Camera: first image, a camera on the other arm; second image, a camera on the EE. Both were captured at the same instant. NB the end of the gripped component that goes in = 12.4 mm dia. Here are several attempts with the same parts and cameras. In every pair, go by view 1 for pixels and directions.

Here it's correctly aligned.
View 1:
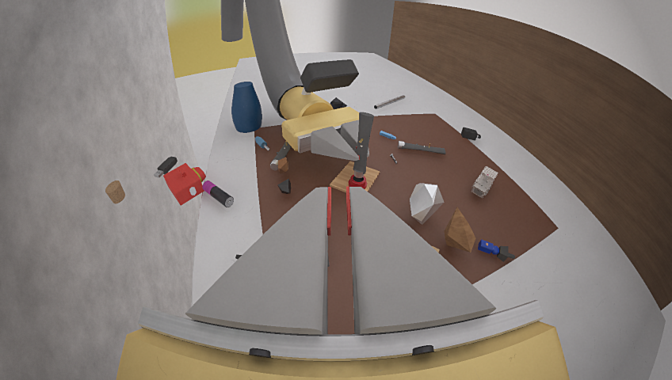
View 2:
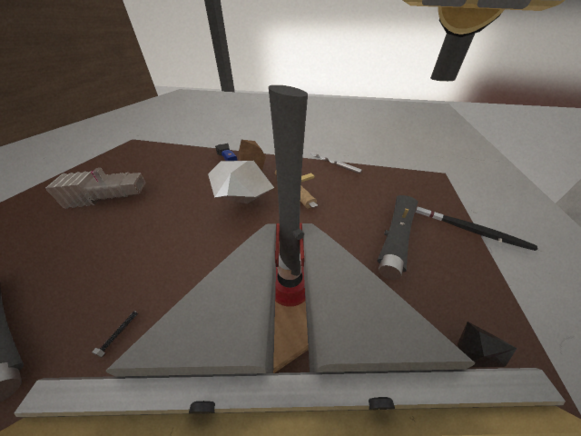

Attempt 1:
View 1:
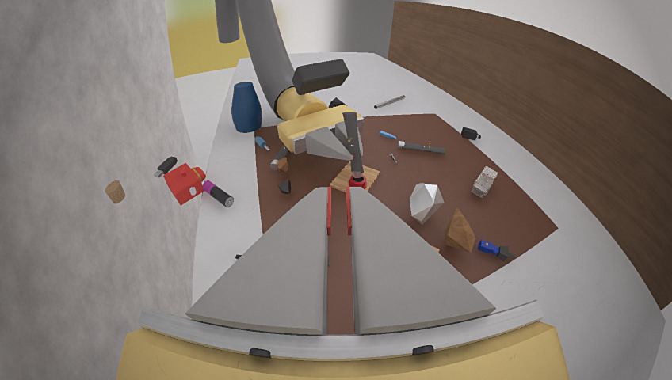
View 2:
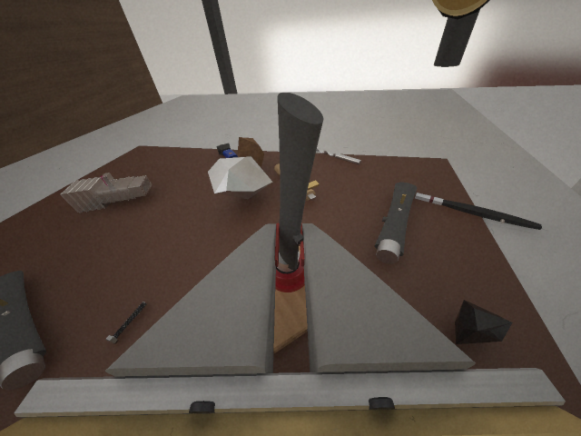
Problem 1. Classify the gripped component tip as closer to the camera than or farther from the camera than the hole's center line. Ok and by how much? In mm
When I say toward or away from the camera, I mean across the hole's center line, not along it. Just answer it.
farther, 1.1 mm
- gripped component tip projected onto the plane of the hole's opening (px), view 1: [357, 177]

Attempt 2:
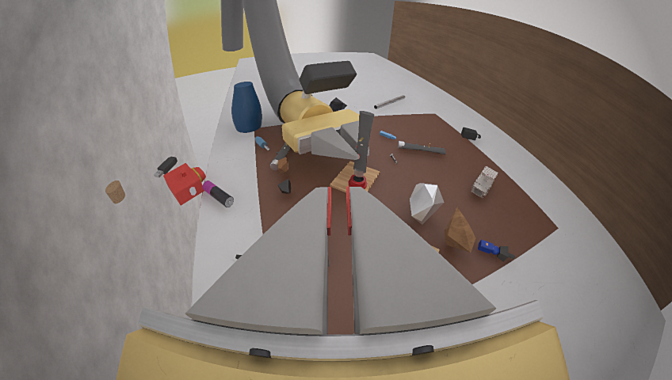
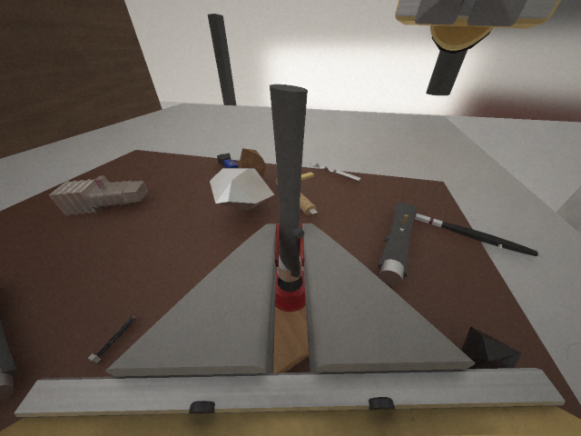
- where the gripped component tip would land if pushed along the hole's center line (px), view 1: [358, 178]
